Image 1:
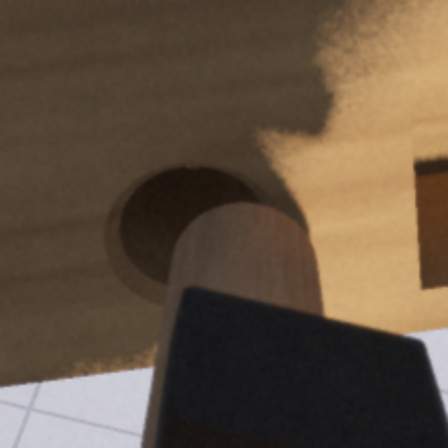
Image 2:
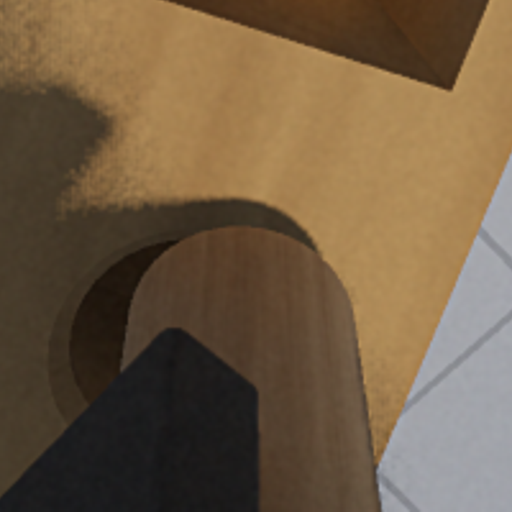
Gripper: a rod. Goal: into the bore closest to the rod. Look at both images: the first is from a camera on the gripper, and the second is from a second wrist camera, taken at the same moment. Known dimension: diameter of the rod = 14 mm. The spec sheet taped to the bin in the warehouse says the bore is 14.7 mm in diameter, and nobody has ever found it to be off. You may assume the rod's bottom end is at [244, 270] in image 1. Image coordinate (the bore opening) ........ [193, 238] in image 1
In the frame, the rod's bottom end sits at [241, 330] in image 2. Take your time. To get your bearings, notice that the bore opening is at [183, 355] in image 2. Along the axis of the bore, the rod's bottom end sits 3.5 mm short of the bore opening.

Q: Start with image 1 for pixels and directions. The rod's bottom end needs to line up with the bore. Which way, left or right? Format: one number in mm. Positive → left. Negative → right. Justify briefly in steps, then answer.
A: Tip at [244, 270], bore at [193, 238]
Gap along the axis ≈ 3.5 mm
Pushed straight in, it lands at [241, 245]
Its miss has a component of 47.9 px right
Scale that way ≈ 10.12 px/mm
Offset = 47.9 / 10.12 = 4.7 mm
Answer: 4.7
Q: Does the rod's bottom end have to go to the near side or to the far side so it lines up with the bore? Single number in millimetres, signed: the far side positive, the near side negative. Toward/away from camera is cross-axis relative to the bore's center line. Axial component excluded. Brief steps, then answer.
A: Image 1: tip at [244, 270], bore at [193, 238]
Image 2: tip at [241, 330], bore at [183, 355]
Let g be the gap along the axis, d the offset away from image 1's camera, and s the offset to the right in image 1
s ≈ 4.7 mm
In image 1 it looks 3.1 mm out along the axis: 0.62 g + 0.79 d - 0.03 s = 3.1
In image 2 it looks 3.8 mm across the axis (right is positive): 0.83 d + 0.56 s = 3.8
Solving: g = 3.4 mm, d = 1.4 mm
Answer: -1.4
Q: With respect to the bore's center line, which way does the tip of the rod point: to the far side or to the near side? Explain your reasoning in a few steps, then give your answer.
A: Tip at [244, 270]
10 mm back along its center line: [243, 338]
If it were straight, that would be at [253, 352]
The difference has a component of 13.2 px to the near side
At about 9.39 px/mm, that's 13.2 / 9.39 = 1.4 mm
Its rear end leans asin(1.4 / 10) = 8° that way, so its tip points to the far side
Answer: far side
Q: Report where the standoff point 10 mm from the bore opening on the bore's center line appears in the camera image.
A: [195, 313]
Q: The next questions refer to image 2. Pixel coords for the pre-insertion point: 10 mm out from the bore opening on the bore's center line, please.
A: [203, 458]
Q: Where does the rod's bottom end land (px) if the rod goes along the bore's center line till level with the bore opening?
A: [232, 299]
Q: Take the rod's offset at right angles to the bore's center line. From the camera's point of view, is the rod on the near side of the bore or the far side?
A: The near side.
